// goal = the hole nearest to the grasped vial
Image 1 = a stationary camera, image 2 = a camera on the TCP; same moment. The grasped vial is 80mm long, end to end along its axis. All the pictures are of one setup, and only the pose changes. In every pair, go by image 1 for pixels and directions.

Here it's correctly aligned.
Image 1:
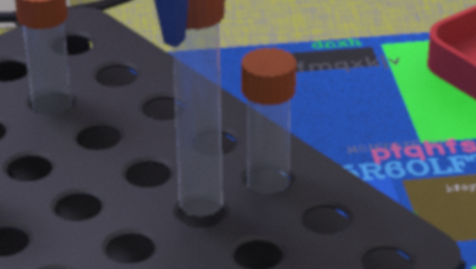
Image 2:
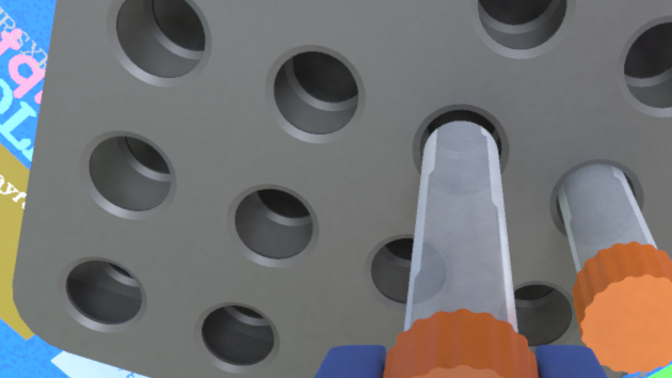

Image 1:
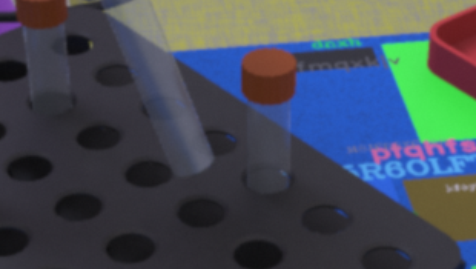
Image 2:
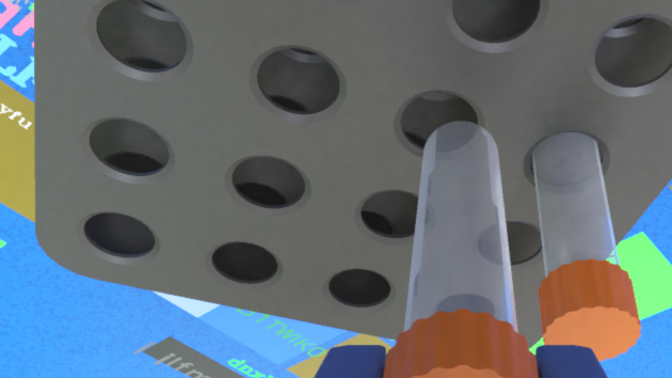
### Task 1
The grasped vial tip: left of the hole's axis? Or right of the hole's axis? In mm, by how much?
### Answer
left, 1.6 mm
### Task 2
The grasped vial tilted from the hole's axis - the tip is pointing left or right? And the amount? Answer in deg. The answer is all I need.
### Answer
right, 19°

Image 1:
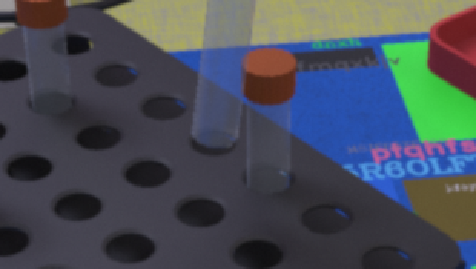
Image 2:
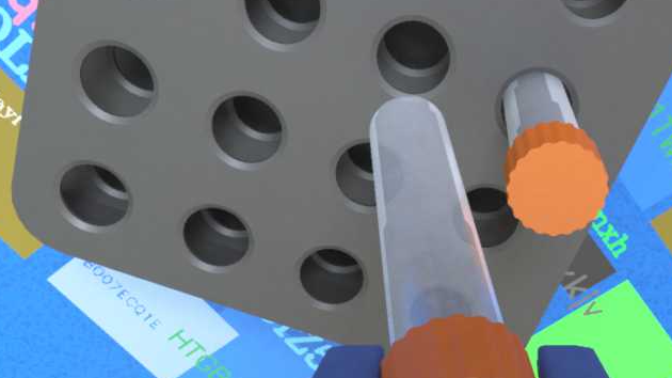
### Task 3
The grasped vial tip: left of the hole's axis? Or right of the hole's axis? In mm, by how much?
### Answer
right, 4.7 mm
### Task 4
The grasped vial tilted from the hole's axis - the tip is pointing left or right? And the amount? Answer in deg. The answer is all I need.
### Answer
left, 8°

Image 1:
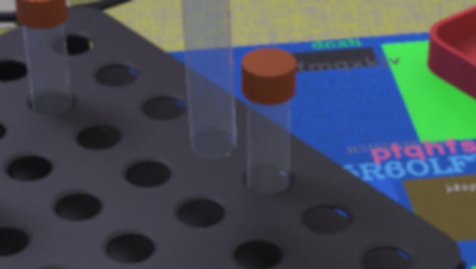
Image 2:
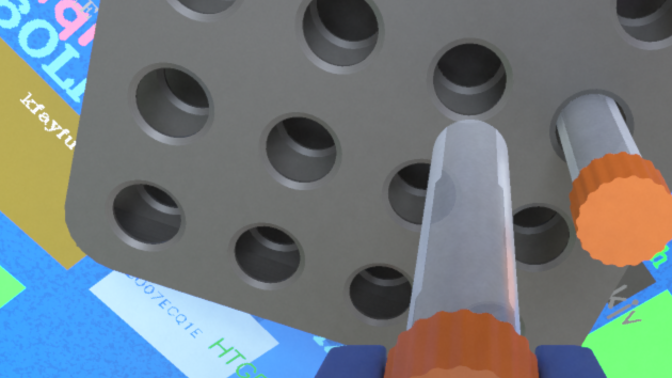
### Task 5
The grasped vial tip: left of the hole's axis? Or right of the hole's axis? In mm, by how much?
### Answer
right, 4.6 mm
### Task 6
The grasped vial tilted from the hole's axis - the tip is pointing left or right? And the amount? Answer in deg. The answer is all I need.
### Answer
right, 2°
